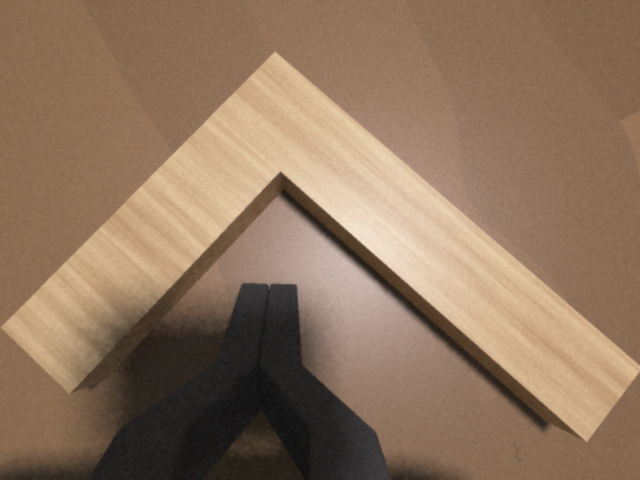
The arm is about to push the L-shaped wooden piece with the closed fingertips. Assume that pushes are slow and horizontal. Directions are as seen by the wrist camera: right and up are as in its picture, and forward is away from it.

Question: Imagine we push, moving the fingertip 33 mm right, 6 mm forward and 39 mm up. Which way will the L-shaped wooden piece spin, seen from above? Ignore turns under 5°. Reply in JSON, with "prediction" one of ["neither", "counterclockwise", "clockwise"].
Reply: {"prediction": "neither"}
